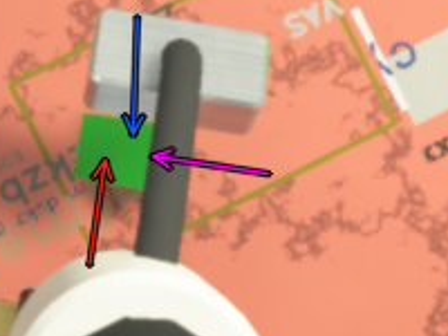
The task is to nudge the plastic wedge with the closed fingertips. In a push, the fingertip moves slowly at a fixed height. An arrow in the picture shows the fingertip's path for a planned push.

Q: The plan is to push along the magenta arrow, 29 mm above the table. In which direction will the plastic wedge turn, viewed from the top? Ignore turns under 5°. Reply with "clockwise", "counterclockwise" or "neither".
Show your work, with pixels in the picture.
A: The push goes from (268, 173) to (153, 156).
In the picture, it goes mostly left.
The center of mass is at (132, 153). Projected to the push's height, it's at (136, 154).
The push's line passes through the center of mass.
Pushing left, through the center of mass, slides it with almost no turn.
Answer: neither
